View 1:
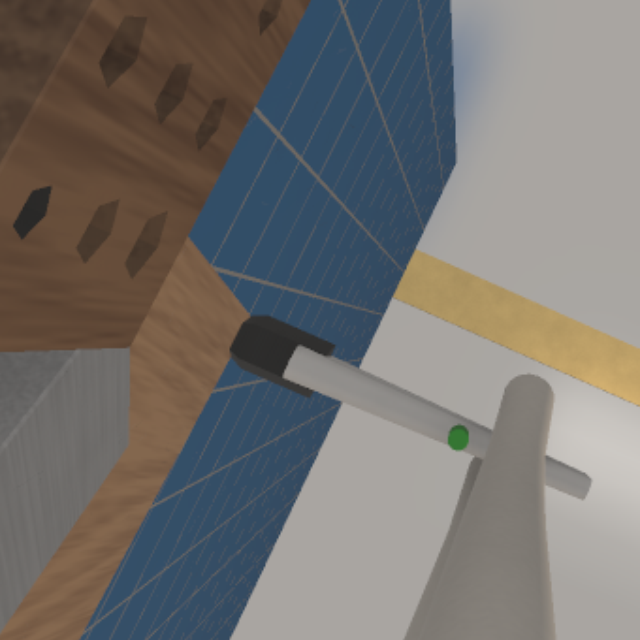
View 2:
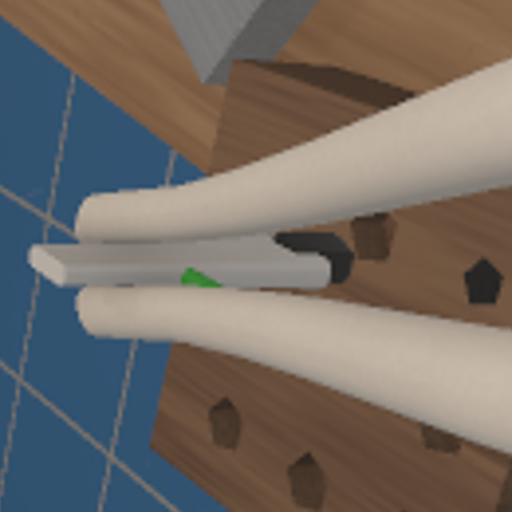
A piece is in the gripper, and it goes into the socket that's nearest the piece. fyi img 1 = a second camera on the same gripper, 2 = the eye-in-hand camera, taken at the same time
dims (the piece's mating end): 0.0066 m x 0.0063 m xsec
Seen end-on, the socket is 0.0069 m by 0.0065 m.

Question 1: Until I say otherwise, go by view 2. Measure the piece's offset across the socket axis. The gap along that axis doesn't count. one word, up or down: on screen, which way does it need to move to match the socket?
down
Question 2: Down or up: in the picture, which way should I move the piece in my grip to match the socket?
down
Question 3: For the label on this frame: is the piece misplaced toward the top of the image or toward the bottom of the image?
Top
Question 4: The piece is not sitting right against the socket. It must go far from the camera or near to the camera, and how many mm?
Far from the camera, by 1 mm.
